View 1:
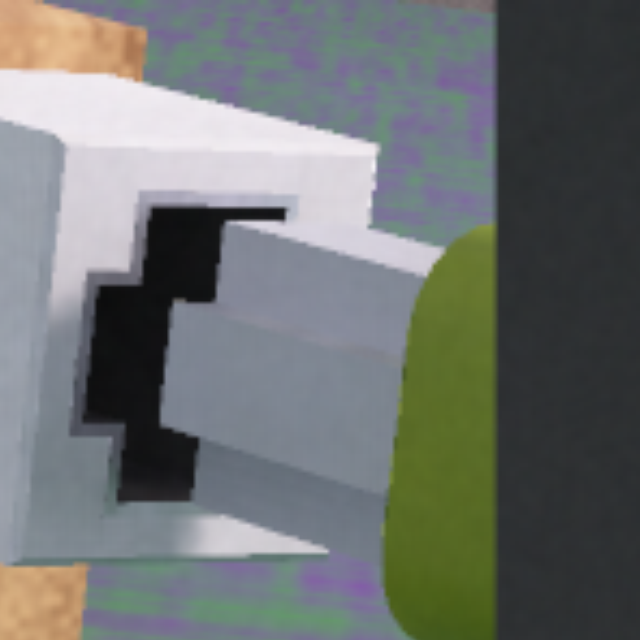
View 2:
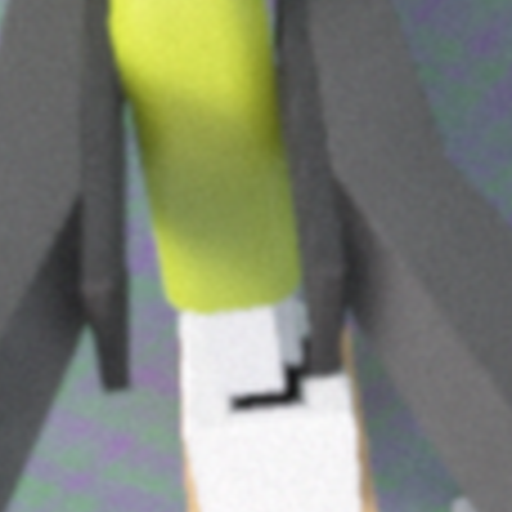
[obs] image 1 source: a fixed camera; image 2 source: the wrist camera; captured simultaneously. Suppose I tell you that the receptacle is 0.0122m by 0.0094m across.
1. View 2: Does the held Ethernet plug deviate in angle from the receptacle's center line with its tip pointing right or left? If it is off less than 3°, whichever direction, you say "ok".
ok
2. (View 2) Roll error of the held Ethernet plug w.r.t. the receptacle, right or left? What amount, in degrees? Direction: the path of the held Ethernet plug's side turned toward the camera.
0°
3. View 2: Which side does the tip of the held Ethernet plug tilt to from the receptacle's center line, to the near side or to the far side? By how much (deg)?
0°
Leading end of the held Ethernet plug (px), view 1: x=266, y=362
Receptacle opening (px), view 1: x=201, y=355
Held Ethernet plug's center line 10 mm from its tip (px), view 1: x=426, y=410
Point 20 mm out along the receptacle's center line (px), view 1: x=519, y=452
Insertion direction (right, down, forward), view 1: [-0.66, -0.29, 0.70]
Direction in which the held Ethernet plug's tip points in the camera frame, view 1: [-0.67, -0.29, 0.69]
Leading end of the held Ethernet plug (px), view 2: x=247, y=351
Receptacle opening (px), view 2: x=263, y=363
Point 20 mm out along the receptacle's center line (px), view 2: x=246, y=231
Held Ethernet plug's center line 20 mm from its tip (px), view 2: x=225, y=217
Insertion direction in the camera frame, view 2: [0.11, 0.85, 0.51]
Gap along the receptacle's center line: 2.3 mm
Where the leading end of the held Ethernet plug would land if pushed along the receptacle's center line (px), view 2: x=249, y=365
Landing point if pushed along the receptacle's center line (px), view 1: x=231, y=351
